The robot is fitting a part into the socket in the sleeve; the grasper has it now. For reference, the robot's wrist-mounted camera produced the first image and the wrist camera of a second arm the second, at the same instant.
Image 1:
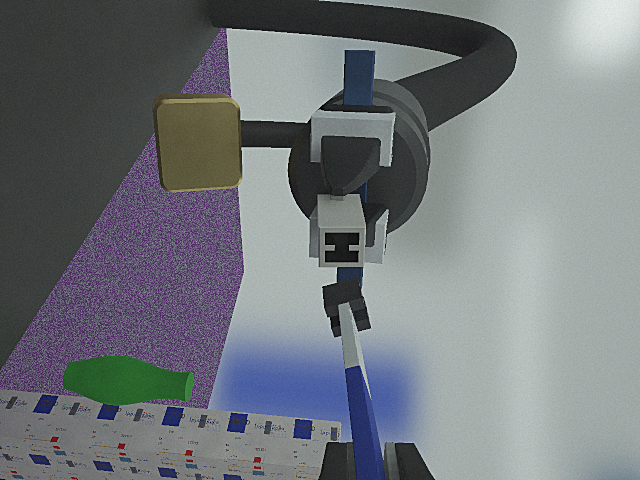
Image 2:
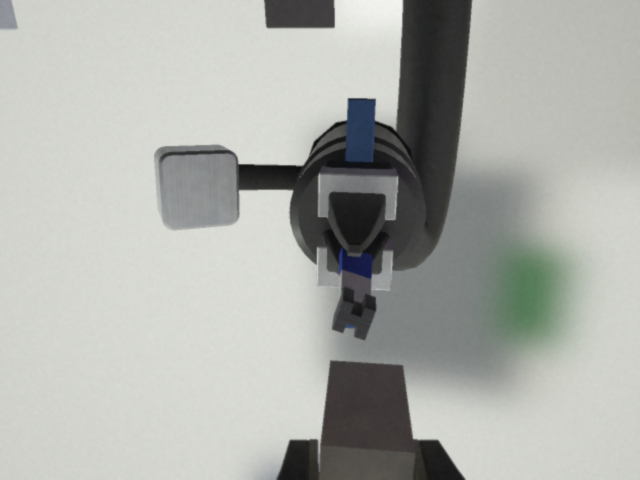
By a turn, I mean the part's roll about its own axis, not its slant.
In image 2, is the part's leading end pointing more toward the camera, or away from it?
Toward

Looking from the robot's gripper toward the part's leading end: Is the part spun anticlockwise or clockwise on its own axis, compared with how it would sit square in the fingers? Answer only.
Anticlockwise

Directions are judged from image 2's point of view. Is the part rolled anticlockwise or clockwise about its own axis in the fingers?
Clockwise

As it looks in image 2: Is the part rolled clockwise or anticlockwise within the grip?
Clockwise

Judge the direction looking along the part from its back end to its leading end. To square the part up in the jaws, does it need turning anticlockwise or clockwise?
Clockwise
